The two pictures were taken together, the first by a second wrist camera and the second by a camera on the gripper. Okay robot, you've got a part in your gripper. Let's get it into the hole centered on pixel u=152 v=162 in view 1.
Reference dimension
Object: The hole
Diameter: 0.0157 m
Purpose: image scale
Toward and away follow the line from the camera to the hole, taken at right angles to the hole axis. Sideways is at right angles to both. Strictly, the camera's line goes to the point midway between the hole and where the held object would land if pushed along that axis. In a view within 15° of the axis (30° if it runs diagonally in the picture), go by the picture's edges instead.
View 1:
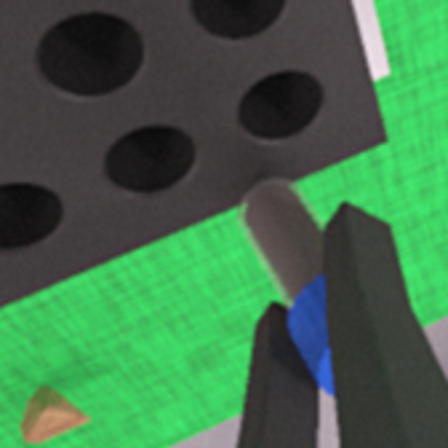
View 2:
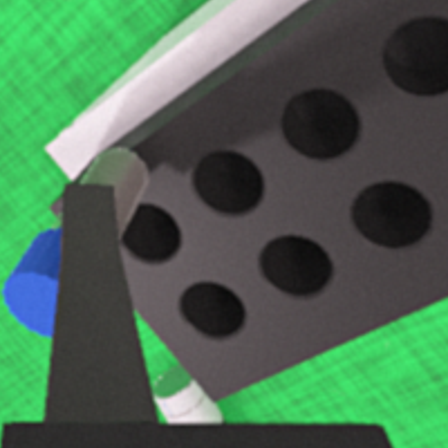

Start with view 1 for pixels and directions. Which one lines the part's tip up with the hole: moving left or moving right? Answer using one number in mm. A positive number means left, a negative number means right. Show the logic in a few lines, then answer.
Tip at [268, 204], hole at [152, 162]
Gap along the axis ≈ 4.6 mm
Pushed straight in, it lands at [262, 188]
Its miss has a component of 96.1 px right
Scale that way ≈ 5.57 px/mm
Offset = 96.1 / 5.57 = 17.3 mm
Answer: 17.3

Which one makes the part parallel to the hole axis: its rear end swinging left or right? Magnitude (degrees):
Left, 7 degrees

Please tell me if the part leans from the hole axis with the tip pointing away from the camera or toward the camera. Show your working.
Tip at [268, 204]
20 mm back along its center line: [310, 269]
If it were straight, that would be at [300, 285]
The difference has a component of 9.9 px toward the camera
At about 3.62 px/mm, that's 9.9 / 3.62 = 2.7 mm
Its rear end leans asin(2.7 / 20) = 8° that way, so its tip points away from the camera
Answer: Away

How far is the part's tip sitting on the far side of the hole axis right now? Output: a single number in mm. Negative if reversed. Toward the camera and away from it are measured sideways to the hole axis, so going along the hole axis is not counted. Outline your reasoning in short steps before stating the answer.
View 1: tip at [268, 204], hole at [152, 162]
View 2: tip at [123, 169], hole at [227, 184]
Let g be the gap along the axis, d the offset away from view 1's camera, and s the offset to the right in view 1
s ≈ 17.3 mm
In view 1 it looks 13.2 mm out along the axis: 0.67 g + 0.74 d - 0.06 s = 13.2
In view 2 it looks 6.6 mm out along the axis: 0.49 g - 0.52 d + 0.71 s = 6.6
Solving: g = 4.5 mm, d = 15.2 mm
Answer: 15.2
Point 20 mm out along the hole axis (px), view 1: [173, 245]
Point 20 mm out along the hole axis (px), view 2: [207, 229]
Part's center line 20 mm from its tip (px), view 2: [89, 227]
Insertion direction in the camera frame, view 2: [0.31, -0.34, 0.89]
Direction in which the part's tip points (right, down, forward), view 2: [0.32, -0.50, 0.81]
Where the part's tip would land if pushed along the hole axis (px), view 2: [129, 161]

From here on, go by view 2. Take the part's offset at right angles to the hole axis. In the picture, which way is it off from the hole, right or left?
left
